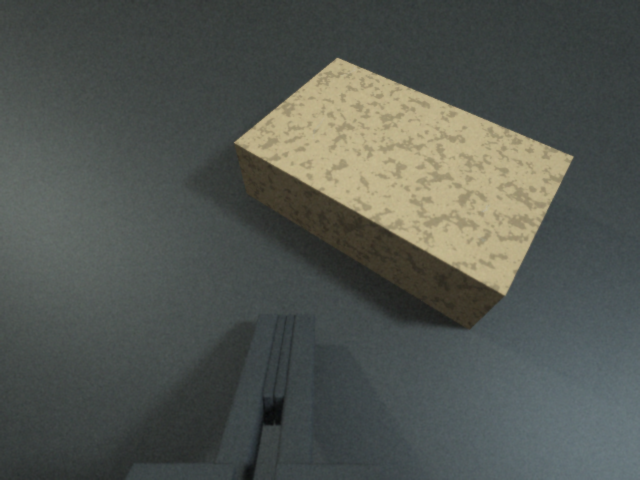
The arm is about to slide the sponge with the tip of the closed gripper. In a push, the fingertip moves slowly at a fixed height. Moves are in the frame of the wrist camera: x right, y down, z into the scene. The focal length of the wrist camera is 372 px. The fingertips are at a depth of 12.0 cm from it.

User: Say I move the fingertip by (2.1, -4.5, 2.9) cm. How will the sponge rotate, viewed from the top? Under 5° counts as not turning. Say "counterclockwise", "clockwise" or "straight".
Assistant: clockwise
